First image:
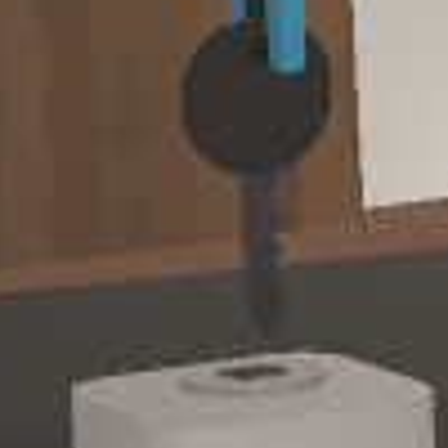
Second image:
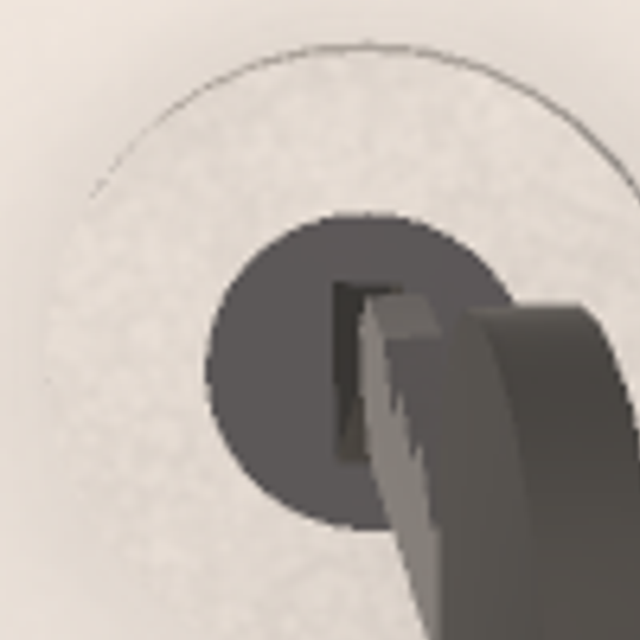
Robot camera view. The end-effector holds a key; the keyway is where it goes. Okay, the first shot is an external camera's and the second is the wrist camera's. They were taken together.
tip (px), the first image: (266, 334)
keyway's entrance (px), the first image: (253, 372)
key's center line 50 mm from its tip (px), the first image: (255, 48)
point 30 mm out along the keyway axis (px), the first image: (242, 195)
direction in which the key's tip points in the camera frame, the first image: [0.08, 0.94, 0.34]
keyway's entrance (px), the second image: (368, 373)
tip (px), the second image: (388, 351)
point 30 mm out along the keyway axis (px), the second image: (295, 598)
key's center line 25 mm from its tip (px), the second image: (472, 584)
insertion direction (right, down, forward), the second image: [0.00, -0.28, 0.96]
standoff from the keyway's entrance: 6.3 mm
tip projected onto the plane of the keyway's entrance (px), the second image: (400, 313)
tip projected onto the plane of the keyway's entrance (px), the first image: (268, 371)
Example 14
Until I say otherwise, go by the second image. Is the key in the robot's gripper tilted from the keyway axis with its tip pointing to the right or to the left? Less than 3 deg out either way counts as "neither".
left
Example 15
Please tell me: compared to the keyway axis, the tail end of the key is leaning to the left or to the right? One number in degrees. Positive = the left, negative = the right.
-9.9
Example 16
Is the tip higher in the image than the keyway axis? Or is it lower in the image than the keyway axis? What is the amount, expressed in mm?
higher, 2.3 mm
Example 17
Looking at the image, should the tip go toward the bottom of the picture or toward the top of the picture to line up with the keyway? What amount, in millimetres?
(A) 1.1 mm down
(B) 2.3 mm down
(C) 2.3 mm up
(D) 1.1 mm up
B
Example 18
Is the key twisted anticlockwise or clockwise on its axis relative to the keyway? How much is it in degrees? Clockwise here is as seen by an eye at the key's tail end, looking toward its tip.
anticlockwise, 0.7 deg
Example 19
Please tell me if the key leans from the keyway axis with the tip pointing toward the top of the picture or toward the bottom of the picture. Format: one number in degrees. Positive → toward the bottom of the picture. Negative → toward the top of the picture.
-3.6
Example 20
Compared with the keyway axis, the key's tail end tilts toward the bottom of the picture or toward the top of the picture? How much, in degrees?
down, 3.6 deg
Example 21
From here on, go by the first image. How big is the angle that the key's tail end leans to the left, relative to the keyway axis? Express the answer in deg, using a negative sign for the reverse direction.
-0.9
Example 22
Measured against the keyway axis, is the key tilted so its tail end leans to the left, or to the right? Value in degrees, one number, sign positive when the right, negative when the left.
0.9
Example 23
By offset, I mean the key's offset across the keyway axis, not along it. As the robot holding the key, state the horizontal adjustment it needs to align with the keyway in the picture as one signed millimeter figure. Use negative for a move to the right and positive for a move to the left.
+2.6 mm
